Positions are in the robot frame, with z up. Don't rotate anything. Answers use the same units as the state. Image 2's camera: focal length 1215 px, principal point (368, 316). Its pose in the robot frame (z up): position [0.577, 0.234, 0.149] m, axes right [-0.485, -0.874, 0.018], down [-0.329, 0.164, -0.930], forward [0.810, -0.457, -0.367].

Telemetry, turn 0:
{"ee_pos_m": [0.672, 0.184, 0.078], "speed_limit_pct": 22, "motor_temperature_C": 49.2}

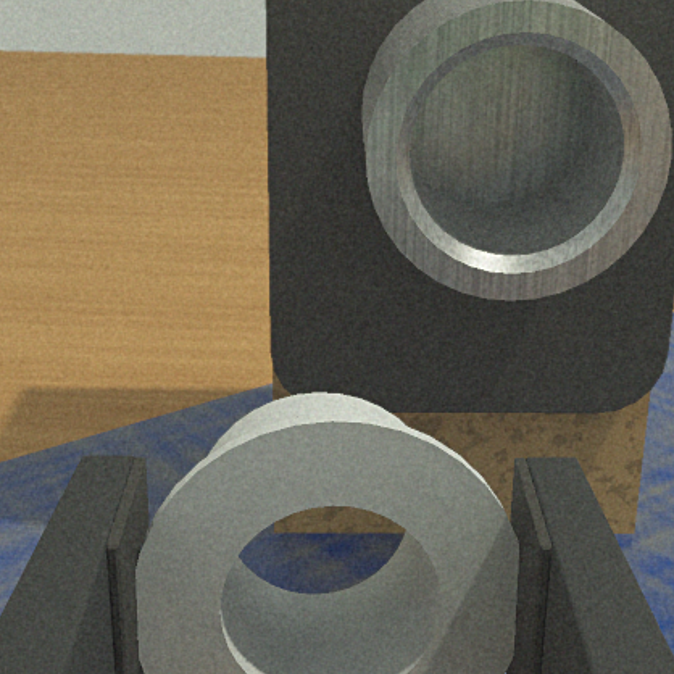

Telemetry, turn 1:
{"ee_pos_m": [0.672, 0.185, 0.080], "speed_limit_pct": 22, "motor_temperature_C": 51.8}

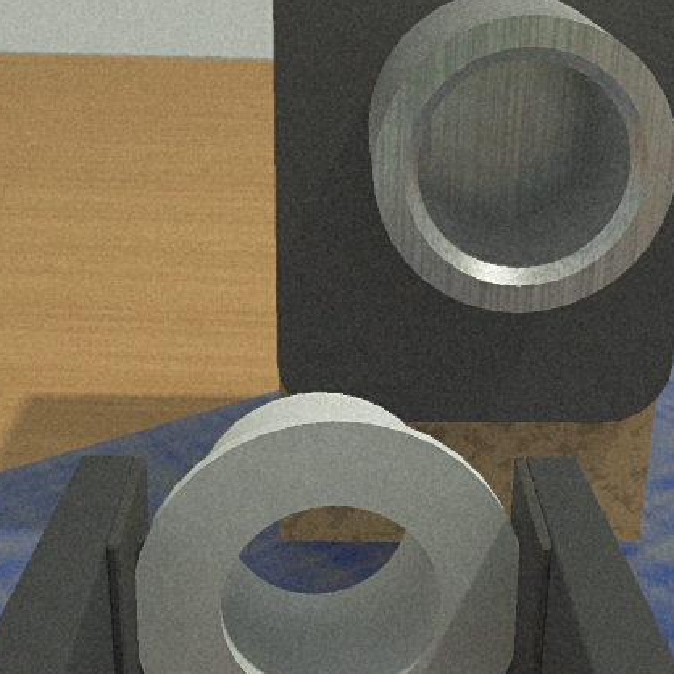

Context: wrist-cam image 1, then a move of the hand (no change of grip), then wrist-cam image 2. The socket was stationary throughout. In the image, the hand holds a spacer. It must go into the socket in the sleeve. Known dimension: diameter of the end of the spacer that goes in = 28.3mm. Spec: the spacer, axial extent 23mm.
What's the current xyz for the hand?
[0.672, 0.185, 0.080]

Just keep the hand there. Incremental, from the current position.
[0.000, 0.000, 0.000]

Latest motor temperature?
51.8 C
